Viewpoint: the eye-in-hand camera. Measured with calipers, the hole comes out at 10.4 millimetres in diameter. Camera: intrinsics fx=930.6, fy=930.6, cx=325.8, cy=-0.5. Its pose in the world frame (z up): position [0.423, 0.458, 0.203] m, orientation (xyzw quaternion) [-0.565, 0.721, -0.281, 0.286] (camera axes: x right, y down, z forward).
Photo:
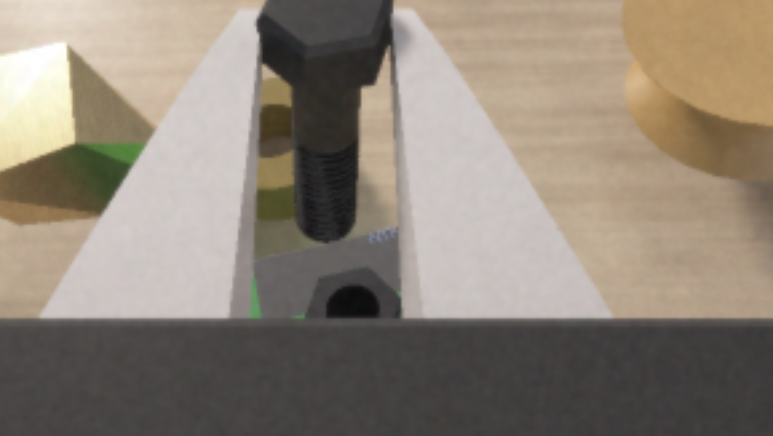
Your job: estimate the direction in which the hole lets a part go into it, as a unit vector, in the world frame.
[0.00, 0.00, -1.00]
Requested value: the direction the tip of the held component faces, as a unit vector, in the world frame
[0.02, 0.09, -1.00]
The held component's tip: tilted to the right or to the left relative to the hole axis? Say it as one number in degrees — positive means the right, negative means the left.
-5
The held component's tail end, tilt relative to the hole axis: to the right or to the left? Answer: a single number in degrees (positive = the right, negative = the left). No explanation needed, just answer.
+5
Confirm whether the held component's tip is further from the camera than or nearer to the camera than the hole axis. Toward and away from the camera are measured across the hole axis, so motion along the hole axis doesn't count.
nearer
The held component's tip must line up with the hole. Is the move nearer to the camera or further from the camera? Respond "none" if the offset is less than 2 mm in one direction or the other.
further
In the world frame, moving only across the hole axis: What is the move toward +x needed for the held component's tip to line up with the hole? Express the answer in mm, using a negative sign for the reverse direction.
+4.3
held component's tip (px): (325,217)
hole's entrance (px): (352,309)
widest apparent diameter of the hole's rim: 54 px
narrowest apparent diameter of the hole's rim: 50 px
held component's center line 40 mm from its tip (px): (325,42)
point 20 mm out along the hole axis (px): (344,252)
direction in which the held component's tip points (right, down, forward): [0.00, 0.73, 0.68]
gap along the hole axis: 37.8 mm
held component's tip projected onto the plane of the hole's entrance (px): (345,332)
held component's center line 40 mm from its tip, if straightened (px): (296,43)
